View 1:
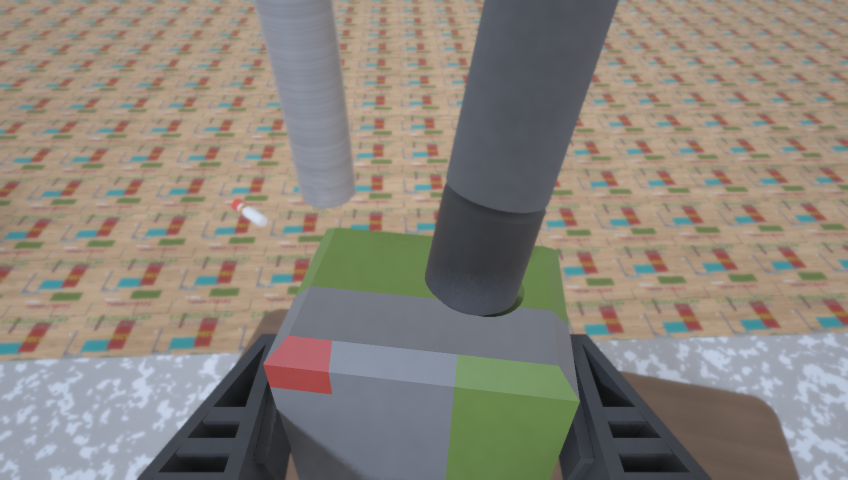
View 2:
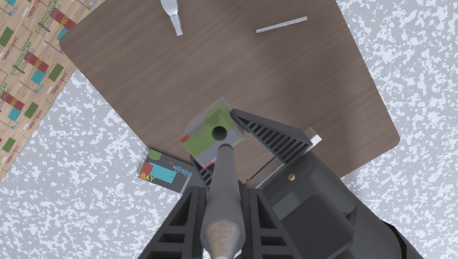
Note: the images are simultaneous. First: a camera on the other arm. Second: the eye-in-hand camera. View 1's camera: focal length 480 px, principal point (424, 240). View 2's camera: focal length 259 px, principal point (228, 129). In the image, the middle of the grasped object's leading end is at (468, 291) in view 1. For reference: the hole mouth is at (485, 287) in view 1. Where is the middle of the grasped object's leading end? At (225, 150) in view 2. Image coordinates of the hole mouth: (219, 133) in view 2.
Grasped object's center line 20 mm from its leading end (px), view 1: (525, 85)
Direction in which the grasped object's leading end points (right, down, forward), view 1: [-0.18, 0.85, 0.50]
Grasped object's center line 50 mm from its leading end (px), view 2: (225, 172)
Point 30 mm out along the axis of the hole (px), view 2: (217, 152)
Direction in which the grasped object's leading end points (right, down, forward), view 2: [-0.01, -0.09, 1.00]
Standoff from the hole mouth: 7.7 mm
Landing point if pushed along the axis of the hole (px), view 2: (225, 146)
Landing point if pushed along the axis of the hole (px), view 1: (463, 342)

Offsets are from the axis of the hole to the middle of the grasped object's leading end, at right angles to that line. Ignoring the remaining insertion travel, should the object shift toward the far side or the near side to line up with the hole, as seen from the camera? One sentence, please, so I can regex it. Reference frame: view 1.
It should shift toward the far side.

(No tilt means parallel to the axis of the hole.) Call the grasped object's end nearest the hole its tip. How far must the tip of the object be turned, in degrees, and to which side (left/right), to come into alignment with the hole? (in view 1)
8 degrees, right

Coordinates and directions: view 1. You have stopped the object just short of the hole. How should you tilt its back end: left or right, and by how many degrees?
Left, 8°

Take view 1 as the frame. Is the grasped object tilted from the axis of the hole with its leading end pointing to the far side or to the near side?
Near side
